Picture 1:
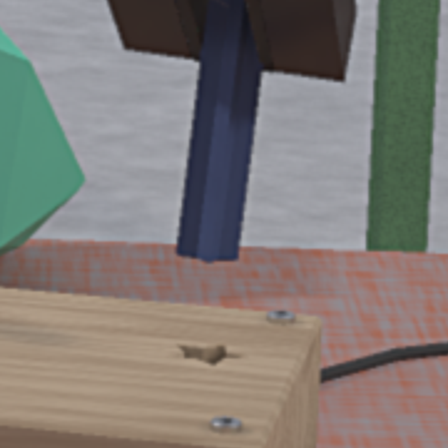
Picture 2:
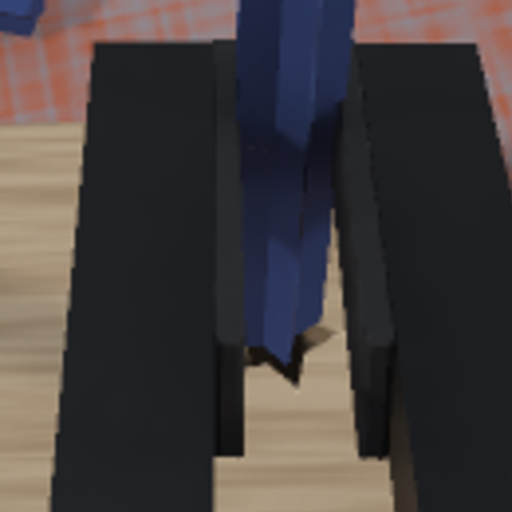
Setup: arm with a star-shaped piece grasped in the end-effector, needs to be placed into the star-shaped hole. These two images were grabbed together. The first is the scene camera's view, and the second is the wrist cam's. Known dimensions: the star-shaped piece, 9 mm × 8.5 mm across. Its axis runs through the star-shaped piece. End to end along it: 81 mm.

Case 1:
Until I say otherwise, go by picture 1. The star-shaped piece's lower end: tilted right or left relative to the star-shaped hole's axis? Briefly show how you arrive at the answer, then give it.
Lower end at (204, 257)
30 mm back along its center line: (231, 48)
If it were straight, that would be at (213, 47)
The difference has a component of 18.3 px right
At about 7.25 px/mm, that's 18.3 / 7.25 = 2.5 mm
Its rear end leans asin(2.5 / 30) = 5° that way, so its lower end points left
=> Left
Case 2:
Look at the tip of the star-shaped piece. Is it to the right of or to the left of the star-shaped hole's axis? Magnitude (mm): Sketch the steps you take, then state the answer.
Lower end at (204, 257), star-shaped hole at (206, 352)
Gap along the axis ≈ 15.5 mm
Pushed straight in, it lands at (200, 362)
Its miss has a component of 5.6 px left
Scale that way ≈ 7.09 px/mm
Offset = 5.6 / 7.09 = 0.8 mm
=> Left, 0.8 mm
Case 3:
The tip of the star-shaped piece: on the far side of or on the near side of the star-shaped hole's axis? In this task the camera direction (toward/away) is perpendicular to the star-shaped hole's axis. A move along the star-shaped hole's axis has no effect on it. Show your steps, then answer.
Picture 1: lower end at (204, 257), star-shaped hole at (206, 352)
Picture 2: lower end at (270, 322), star-shaped hole at (277, 334)
Let g be the gap along the axis, d the offset away from picture 1's camera, and s the offset to the right in picture 1
s ≈ -0.8 mm
In picture 1 it looks 13.4 mm out along the axis: 0.96 g + 0.28 d = 13.4
In picture 2 it looks 1.1 mm out along the axis: 0.39 g + 0.92 d + 0.05 s = 1.1
Solving: g = 15.5 mm, d = -5.3 mm
=> Near side
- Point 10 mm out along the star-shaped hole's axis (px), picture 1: (209, 285)
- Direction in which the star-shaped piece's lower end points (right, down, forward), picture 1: [-0.10, 0.98, 0.16]
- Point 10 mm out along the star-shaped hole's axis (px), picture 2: (272, 293)
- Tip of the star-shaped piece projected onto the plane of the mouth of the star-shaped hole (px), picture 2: (278, 384)
